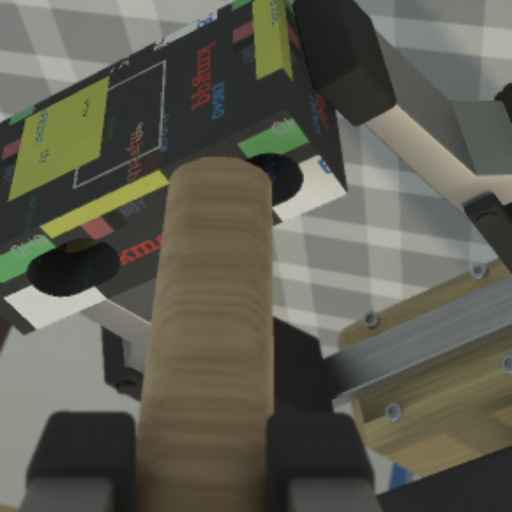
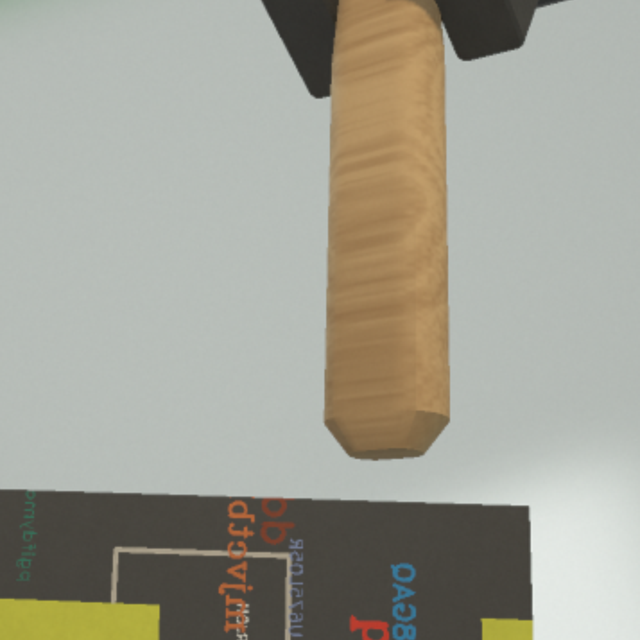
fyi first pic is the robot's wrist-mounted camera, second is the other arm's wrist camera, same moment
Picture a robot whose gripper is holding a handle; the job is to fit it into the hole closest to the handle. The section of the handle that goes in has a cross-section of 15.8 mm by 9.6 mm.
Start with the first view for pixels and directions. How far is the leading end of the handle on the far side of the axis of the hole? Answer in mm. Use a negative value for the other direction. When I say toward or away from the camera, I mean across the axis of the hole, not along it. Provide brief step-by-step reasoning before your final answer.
The first view: leading end at [221, 172], hole at [252, 187]
The second view: leading end at [385, 454], hole at [391, 506]
Let g be the gap along the axis, d the offset away from the first view's camera, and s the offset to the right in the first view
s ≈ -4.9 mm
In the first view it looks -2.5 mm out along the axis: 0.67 g + 0.74 d + 0.02 s = -2.5
In the second view it looks 6.1 mm out along the axis: 1.0 g + 0.05 d + 0.02 s = 6.1
Solving: g = 6.7 mm, d = -9.3 mm
Answer: -9.3
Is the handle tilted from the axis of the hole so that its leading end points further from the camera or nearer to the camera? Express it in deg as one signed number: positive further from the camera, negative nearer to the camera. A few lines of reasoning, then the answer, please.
If it were straight, the handle would be seen about 41° from end-on
It's seen about 35° from end-on
Its rear end leans 41 - 35 = 6° nearer to the camera, so its leading end points further from the camera
Answer: 6
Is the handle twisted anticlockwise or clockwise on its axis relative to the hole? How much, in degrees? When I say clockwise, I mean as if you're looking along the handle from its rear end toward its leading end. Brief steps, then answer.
Across its leading end, its midline runs from [191, 171] to [251, 173]
Matched to the hole, that would run from [195, 184] to [247, 160]
So it's rolled about 32° clockwise
Answer: 32° clockwise
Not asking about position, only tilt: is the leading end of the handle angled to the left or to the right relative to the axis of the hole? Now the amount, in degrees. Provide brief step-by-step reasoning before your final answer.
Leading end at [221, 172]
50 mm back along its center line: [206, 420]
If it were straight, that would be at [224, 448]
The difference has a component of 17.3 px to the left
At about 8.45 px/mm, that's 17.3 / 8.45 = 2.0 mm
Its rear end leans asin(2.0 / 50) = 2° that way, so its leading end points to the right
Answer: 2° right
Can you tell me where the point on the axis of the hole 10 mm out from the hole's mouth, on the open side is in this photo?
[254, 229]
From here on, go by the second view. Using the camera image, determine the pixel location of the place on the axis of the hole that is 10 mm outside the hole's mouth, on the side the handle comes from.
[391, 415]
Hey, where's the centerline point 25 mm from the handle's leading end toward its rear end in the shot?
[386, 261]
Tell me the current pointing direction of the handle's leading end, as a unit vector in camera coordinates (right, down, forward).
[-0.06, 0.95, -0.32]
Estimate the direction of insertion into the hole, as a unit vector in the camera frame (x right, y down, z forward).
[-0.04, 0.98, -0.21]
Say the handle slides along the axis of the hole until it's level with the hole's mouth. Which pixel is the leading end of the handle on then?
[385, 510]
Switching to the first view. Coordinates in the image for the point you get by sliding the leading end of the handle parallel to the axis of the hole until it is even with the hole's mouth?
[220, 145]
